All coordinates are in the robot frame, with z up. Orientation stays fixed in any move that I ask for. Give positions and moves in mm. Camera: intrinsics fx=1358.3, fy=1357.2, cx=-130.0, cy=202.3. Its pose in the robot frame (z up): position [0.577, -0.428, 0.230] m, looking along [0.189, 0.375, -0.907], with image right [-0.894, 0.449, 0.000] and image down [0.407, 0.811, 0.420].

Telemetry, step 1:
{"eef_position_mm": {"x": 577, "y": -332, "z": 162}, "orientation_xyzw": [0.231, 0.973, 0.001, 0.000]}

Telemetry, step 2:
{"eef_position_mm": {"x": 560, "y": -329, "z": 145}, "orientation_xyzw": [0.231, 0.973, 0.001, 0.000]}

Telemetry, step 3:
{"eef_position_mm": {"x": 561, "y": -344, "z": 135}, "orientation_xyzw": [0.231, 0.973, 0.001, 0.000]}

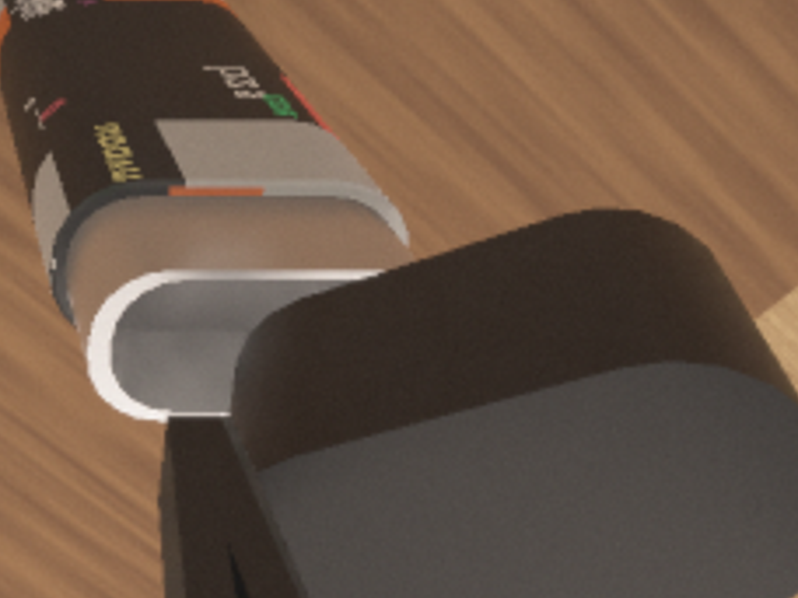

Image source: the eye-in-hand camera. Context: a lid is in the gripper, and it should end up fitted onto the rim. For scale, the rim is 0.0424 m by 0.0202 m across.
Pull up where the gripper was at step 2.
{"x": 560, "y": -329, "z": 145}
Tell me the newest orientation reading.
[0.231, 0.973, 0.001, 0.000]
